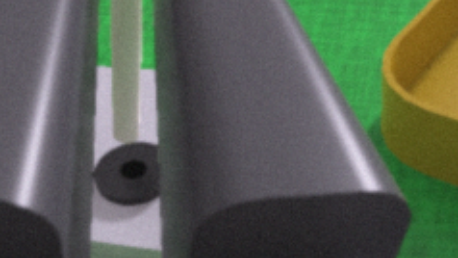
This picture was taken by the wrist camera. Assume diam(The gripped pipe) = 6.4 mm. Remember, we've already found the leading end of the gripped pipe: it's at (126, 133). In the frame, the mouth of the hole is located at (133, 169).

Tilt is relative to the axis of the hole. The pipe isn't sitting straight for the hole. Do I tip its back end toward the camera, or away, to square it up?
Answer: Away
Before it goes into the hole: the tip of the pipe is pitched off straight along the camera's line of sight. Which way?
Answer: Away from the lens
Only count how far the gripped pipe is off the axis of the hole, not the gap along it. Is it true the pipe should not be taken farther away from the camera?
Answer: Yes
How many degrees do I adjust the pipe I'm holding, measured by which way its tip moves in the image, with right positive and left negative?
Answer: 9°
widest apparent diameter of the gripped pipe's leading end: 27 px
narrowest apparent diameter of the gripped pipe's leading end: 19 px
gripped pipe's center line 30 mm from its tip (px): (126, 37)
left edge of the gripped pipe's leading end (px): (112, 135)
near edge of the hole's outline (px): (135, 178)
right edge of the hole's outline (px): (146, 166)
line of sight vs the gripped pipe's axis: 43°
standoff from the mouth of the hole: 9.5 mm
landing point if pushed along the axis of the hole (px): (132, 160)
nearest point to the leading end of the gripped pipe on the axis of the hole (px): (126, 142)
